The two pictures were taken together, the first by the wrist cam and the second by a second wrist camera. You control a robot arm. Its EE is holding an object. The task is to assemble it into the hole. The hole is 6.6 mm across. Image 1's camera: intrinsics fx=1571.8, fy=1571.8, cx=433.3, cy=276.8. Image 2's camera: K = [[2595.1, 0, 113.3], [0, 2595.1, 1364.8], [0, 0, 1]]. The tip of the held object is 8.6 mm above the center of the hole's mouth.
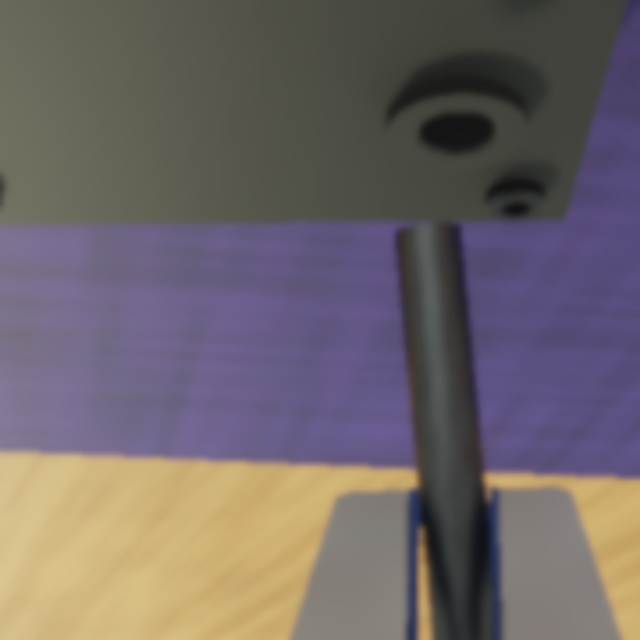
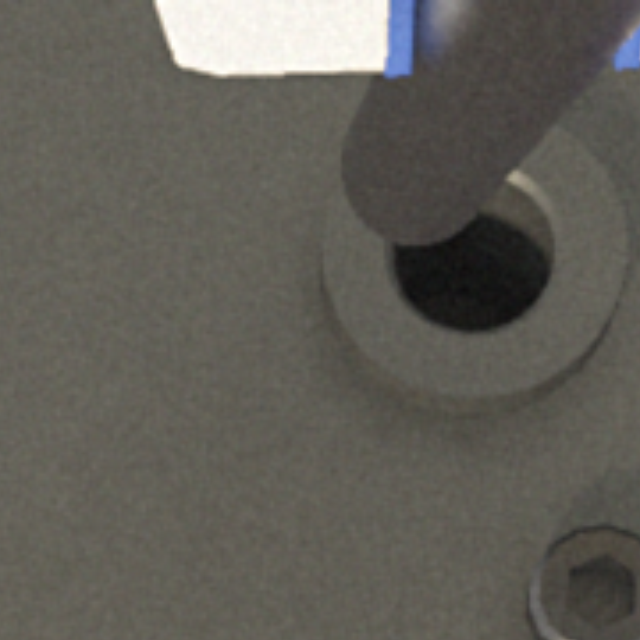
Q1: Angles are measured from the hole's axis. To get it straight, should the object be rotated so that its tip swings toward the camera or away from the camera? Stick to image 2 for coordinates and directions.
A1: Toward the camera
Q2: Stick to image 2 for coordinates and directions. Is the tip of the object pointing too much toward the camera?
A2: No
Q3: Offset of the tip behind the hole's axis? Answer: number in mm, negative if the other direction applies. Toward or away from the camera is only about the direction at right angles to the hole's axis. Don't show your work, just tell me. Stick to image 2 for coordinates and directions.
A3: -1
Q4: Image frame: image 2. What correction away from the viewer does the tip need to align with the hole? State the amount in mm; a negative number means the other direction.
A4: 1
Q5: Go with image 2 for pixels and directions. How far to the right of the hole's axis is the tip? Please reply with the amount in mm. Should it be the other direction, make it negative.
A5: -3
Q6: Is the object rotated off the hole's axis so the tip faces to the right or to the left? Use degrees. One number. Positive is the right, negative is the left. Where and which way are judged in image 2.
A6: -5
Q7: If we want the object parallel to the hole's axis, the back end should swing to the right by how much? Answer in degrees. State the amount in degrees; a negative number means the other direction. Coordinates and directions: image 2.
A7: -5
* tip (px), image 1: [427, 229]
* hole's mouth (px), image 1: [458, 134]
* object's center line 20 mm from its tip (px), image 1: [450, 468]
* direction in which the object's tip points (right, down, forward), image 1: [-0.09, -0.99, 0.14]
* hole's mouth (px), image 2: [474, 248]
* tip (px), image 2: [417, 163]
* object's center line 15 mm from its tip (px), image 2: [471, 80]
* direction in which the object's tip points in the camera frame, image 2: [0.00, -0.27, 0.96]
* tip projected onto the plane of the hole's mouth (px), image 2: [400, 271]
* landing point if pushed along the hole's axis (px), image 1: [423, 141]
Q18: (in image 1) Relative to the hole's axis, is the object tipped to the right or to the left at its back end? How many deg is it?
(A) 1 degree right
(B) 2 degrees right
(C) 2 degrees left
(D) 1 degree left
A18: B
